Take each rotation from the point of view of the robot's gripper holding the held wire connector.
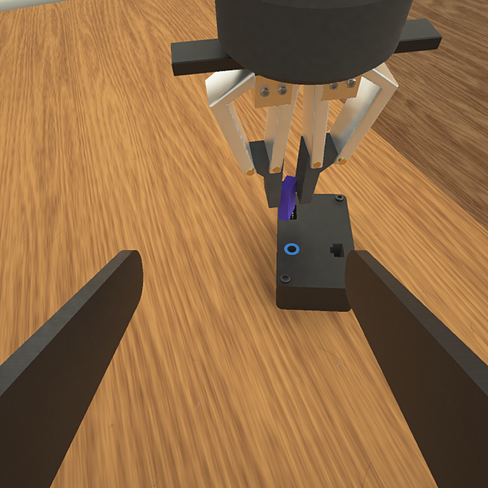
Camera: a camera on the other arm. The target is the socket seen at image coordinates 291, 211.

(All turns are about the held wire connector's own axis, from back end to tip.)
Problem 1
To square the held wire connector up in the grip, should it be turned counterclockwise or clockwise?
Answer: counterclockwise
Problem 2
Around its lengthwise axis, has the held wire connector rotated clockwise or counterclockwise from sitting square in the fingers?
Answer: clockwise
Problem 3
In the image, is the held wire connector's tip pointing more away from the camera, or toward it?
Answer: away
